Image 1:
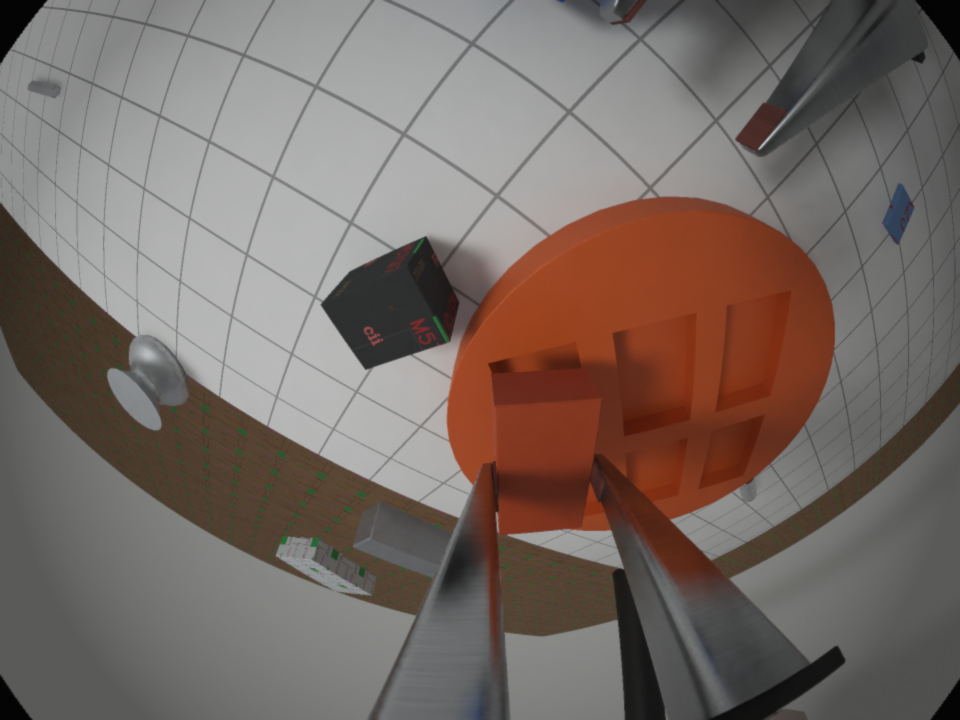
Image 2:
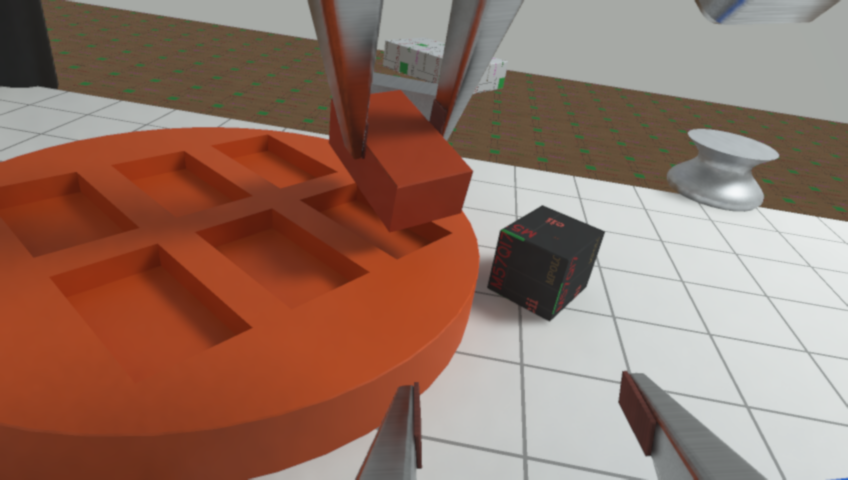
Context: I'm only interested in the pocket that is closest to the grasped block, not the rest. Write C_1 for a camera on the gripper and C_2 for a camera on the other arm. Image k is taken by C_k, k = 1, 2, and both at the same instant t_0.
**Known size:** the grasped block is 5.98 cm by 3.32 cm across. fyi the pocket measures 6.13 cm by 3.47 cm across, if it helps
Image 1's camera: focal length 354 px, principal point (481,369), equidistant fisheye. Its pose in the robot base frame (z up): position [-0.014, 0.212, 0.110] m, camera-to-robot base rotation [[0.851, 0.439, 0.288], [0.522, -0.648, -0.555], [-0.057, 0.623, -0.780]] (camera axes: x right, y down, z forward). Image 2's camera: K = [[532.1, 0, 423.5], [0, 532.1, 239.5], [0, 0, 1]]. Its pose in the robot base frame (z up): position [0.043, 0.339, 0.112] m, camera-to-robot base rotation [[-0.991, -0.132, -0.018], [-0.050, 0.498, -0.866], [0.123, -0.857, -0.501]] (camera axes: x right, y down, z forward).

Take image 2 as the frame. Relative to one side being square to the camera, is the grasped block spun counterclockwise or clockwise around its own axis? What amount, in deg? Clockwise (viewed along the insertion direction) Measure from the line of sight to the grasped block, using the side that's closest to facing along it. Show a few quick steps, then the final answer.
Across its leading end, its midline runs from (357,185) to (424,170)
Square to the camera, that would run from (354,171) to (428,184)
So it's rolled about 33° counterclockwise
Answer: 33° counterclockwise
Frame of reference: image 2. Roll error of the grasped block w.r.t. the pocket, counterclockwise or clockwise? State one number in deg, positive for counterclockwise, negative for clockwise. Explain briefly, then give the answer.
Across its leading end, its midline runs from (357,185) to (424,170)
Matched to the pocket, that would run from (363,191) to (418,165)
So it's rolled about 16° clockwise
Answer: -16
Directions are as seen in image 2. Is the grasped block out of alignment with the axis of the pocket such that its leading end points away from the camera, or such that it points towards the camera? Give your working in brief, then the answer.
Leading end at (392,177)
20 mm back along its center line: (398,139)
If it were straight, that would be at (396,133)
The difference has a component of 4.2 px towards the camera
At about 0.84 px/mm, that's 4.2 / 0.84 = 5.0 mm
Its tail end leans asin(5.0 / 20) = 14° that way, so its leading end points away from the camera
Answer: Away
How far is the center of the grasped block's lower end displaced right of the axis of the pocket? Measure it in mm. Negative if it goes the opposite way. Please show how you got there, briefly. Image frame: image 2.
Leading end at (392,177), pocket at (374,216)
Gap along the axis ≈ 17.7 mm
Pushed straight in, it lands at (388,214)
Its miss has a component of 13.4 px right
Scale that way ≈ 2.27 px/mm
Offset = 13.4 / 2.27 = 5.9 mm
Answer: 5.9
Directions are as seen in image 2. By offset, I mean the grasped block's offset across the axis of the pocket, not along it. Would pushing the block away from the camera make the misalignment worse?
Yes
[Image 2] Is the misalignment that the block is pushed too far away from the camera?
Yes
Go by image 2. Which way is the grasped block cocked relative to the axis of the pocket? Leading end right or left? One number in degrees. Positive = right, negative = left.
-2
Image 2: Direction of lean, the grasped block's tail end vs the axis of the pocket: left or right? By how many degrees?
2° right
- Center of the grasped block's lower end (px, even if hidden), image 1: (535,439)
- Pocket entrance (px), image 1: (548,408)
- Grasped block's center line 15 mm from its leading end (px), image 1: (541,463)
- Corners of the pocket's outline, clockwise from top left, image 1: (487,363), (576,341), (596,443), (527,456)
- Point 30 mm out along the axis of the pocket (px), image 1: (554,464)
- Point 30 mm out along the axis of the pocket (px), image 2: (380,151)
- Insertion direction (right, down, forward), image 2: [-0.12, 0.86, 0.50]
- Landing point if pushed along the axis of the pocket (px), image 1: (533,407)
